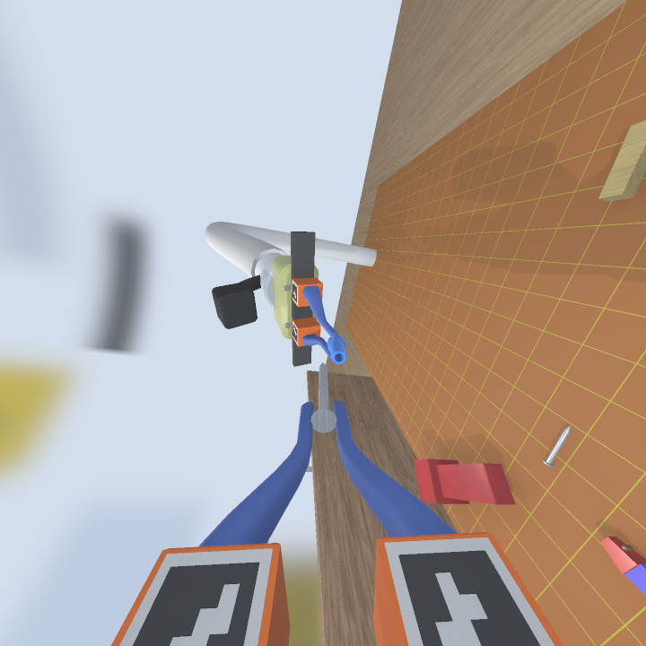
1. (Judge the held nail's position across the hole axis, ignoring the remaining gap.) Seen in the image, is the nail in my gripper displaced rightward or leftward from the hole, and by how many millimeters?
Leftward, 8.6 mm
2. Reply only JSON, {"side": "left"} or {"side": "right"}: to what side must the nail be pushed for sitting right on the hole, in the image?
{"side": "right"}
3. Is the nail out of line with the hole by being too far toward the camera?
Yes
